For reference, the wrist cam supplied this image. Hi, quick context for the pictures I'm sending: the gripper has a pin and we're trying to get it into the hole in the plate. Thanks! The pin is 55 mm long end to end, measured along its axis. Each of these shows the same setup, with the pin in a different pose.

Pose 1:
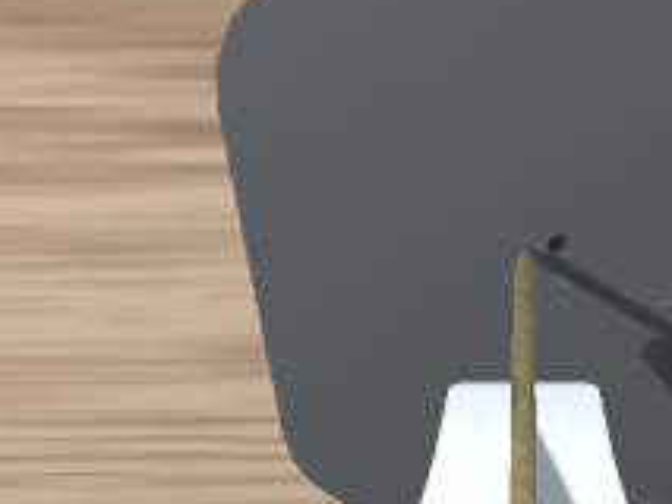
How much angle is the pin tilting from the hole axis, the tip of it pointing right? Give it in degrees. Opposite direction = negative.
0

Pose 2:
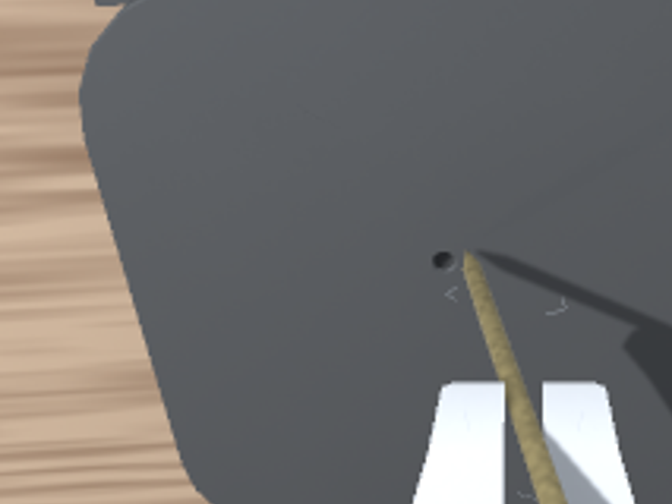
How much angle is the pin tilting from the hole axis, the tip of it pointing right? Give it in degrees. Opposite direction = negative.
-10
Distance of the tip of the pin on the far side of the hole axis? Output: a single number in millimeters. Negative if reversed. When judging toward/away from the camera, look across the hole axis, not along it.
-2.7
